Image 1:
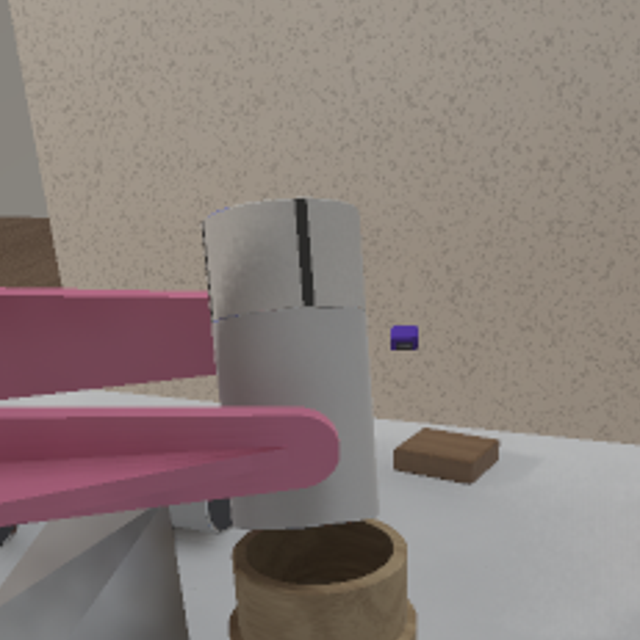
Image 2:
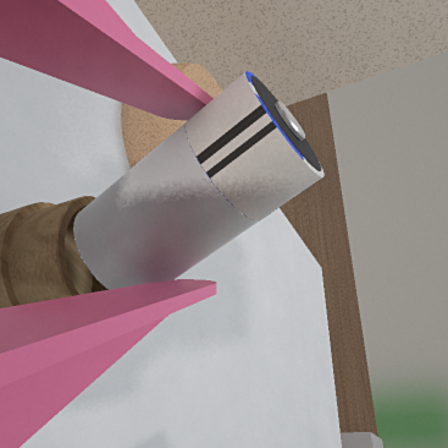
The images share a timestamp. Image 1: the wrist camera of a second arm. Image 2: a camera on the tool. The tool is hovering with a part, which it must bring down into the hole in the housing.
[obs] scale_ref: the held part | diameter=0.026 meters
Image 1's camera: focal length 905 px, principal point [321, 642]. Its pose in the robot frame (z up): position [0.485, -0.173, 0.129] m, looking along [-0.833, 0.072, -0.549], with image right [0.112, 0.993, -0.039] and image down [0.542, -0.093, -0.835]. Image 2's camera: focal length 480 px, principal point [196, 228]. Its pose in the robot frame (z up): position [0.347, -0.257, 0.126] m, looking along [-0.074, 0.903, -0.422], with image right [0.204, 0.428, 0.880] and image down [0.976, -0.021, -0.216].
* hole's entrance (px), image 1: [319, 548]
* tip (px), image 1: [306, 521]
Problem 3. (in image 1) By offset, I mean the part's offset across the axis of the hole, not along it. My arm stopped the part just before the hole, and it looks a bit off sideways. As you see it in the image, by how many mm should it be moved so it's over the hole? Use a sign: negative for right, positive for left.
-2.1 mm
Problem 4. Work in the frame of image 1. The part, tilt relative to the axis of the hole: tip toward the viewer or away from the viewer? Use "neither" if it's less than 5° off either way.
toward
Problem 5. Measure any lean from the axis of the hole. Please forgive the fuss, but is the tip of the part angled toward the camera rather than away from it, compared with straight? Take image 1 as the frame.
Yes
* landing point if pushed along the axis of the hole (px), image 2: [97, 258]
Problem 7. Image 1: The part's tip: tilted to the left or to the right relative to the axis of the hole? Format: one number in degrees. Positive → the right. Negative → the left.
2.1
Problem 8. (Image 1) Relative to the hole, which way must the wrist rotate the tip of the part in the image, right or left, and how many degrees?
Left, 2.1 degrees
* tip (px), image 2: [115, 253]
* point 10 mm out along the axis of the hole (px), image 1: [317, 497]
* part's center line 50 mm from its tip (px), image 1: [280, 217]
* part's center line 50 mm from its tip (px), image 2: [287, 123]
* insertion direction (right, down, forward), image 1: [0.04, 0.84, 0.55]
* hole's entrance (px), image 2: [102, 257]
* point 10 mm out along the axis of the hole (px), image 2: [135, 249]
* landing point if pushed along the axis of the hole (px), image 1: [307, 549]
